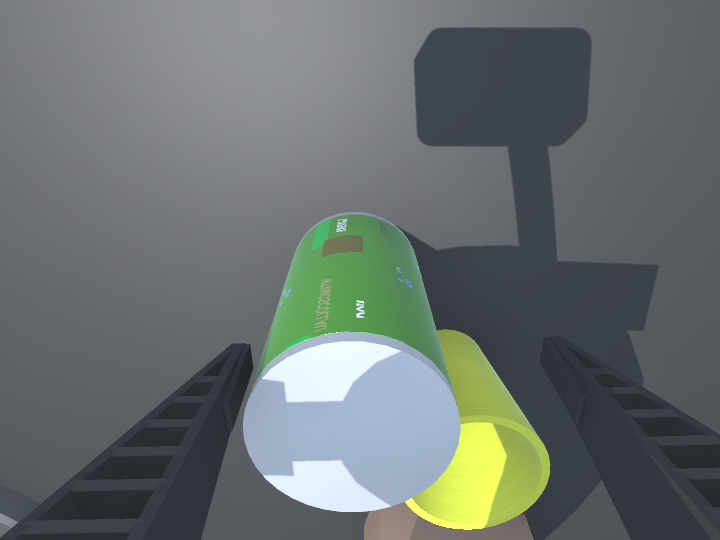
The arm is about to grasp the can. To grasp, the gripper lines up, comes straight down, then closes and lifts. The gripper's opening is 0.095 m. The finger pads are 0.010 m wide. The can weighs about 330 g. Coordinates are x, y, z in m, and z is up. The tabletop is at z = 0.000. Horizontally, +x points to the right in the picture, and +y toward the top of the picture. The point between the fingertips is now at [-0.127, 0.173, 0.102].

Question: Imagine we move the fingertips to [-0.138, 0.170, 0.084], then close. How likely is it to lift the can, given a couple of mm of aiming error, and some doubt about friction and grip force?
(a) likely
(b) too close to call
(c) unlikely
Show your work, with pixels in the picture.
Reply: Open fingertips: [233, 335] and [494, 329]
Their height above the table: 0.084 m
Way in: clear.
The fingers overlap it by 0.038 m from their tips.
Width at the pads: 0.063 m
Once gripped, the pads press on it about 15° from head-on.
Weight: about 330 g
Center of mass: [353, 330], 0.013 m horizontally from the middle of where it's gripped
The pads can hold that.
Answer: a

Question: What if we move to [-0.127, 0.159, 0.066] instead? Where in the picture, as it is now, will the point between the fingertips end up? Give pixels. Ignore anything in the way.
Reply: [389, 333]

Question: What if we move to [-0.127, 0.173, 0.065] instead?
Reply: [389, 302]

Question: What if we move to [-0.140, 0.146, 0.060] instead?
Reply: [358, 354]

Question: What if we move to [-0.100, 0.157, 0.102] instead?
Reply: [474, 394]

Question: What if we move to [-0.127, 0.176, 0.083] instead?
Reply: [392, 316]

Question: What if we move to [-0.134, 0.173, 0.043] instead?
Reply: [372, 278]

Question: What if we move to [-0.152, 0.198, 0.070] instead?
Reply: [326, 247]

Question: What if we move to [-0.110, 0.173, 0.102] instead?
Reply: [448, 352]
